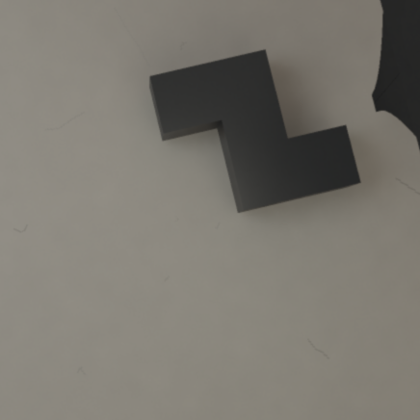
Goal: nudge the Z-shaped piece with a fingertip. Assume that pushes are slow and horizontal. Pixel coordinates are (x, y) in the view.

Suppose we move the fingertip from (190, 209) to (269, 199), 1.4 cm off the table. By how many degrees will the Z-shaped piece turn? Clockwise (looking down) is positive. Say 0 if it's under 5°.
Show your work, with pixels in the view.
In the view, it goes mostly right.
The center of mass is at (251, 133).
The push's line passes below the center of mass.
Pushing right, below the center of mass, turns it counterclockwise.
Answer: -18
